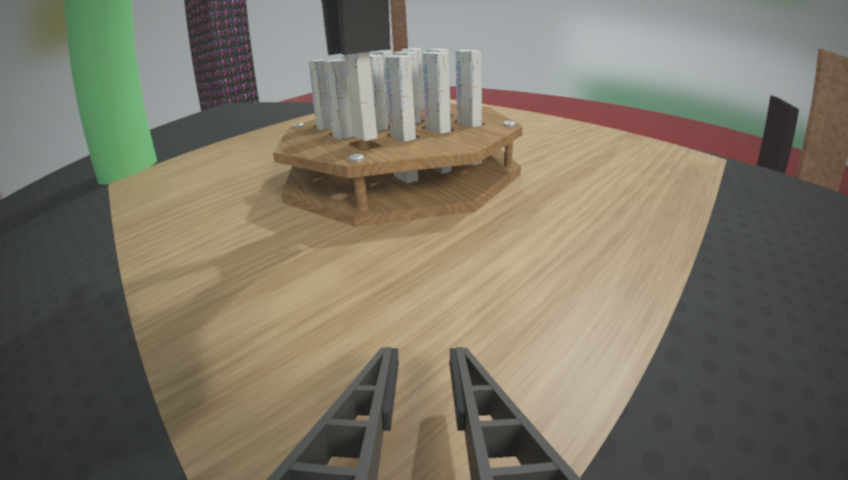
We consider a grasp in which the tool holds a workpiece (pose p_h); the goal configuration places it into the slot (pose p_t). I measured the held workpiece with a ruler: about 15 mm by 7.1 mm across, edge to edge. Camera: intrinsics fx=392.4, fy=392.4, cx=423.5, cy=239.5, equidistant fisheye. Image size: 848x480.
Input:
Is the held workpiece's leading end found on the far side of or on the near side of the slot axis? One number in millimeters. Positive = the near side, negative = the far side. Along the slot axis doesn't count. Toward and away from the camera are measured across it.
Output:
1.2
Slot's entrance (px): (364, 144)
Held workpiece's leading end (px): (364, 137)
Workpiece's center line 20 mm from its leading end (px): (360, 97)
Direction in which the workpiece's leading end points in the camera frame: [0.05, 0.86, 0.51]
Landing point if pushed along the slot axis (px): (365, 145)
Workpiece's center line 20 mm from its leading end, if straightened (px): (360, 97)
